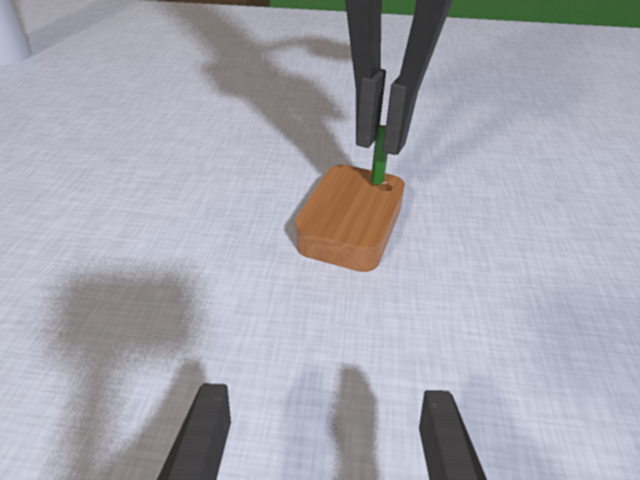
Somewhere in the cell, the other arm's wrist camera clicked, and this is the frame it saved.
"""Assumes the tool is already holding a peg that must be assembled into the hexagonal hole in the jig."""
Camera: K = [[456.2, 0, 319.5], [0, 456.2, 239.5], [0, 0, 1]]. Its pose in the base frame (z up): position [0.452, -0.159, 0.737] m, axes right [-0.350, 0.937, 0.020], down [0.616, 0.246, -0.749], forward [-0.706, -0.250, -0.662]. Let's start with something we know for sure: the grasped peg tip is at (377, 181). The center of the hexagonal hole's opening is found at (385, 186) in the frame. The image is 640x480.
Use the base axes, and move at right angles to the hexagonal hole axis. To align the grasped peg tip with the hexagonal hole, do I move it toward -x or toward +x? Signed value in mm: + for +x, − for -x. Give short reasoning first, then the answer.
Move to the right ≈ 4.6 mm, along [-0.18, 0.98, 0.00]
Move away from the viewer ≈ -0.3 mm, along [-0.98, -0.18, 0.00]
x: 4.6 × -0.18 + -0.3 × -0.98 = -0.5 mm
Answer: -0.5
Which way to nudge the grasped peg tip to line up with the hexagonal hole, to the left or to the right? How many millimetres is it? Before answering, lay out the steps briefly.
Tip at (377, 181), hexagonal hole at (385, 186)
Gap along the axis ≈ 2.5 mm
Pushed straight in, it lands at (376, 185)
Its miss has a component of 8.5 px to the left
Scale that way ≈ 1.85 px/mm
Offset = 8.5 / 1.85 = 4.6 mm
Answer: right, 4.6 mm
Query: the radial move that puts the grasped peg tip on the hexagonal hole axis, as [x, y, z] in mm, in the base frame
[-0.6, 4.6, 0.0]
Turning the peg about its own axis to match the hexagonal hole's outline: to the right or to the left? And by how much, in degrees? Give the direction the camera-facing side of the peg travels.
Hard to tell from this view: probably between 9° left and 21° right. A closer look or another angle would help.
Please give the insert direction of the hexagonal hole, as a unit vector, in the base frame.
[0.00, 0.00, -1.00]
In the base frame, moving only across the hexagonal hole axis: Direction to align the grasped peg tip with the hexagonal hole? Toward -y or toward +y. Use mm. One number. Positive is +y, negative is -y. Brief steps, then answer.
Move to the right ≈ 4.6 mm, along [-0.18, 0.98, 0.00]
Move away from the viewer ≈ -0.3 mm, along [-0.98, -0.18, 0.00]
y: 4.6 × 0.98 + -0.3 × -0.18 = 4.6 mm
Answer: 4.6
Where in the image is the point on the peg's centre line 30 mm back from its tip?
(383, 131)
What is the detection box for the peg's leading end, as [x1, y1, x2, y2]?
[371, 178, 382, 184]
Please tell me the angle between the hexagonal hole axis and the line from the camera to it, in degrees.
56°
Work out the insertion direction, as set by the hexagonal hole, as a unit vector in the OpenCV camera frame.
[-0.02, 0.75, 0.66]
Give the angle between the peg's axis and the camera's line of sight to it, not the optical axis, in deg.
56°
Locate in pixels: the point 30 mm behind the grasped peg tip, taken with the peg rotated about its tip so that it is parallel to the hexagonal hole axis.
(383, 131)
